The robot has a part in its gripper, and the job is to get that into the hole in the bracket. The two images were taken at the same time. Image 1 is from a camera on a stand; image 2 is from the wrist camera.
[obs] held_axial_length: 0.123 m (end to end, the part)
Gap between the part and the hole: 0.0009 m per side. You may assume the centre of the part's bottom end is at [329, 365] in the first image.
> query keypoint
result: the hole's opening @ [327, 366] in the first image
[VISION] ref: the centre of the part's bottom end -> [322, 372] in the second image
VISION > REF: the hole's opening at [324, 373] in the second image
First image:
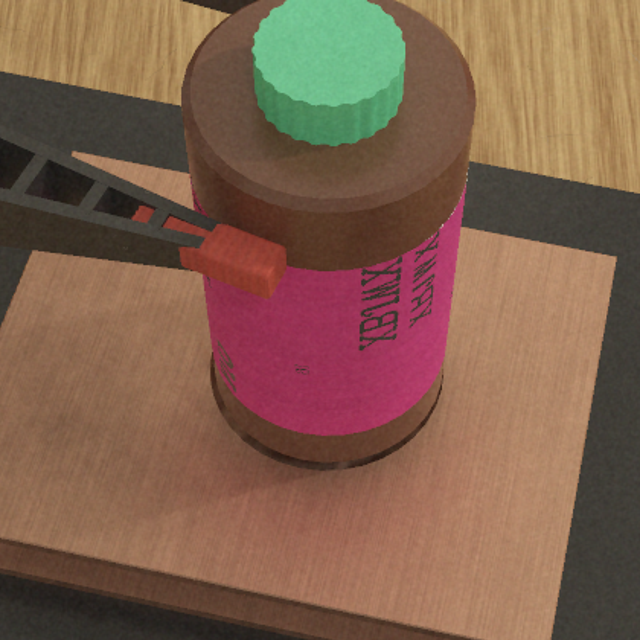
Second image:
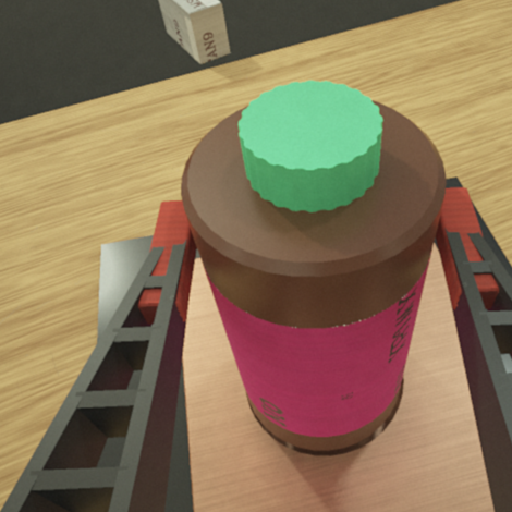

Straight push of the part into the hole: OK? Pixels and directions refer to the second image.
Yes. It's lined up and straight, so slide it straight in.
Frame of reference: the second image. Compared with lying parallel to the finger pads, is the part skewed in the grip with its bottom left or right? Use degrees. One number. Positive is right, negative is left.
0
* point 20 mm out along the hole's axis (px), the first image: [326, 327]
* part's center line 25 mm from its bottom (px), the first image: [329, 314]
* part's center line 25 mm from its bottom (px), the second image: [321, 342]
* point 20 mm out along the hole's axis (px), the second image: [323, 350]
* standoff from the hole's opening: 0.2 mm
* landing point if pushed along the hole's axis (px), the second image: [322, 372]
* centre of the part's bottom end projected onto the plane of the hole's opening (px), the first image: [329, 365]
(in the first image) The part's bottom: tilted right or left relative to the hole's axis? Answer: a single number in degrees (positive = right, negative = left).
0
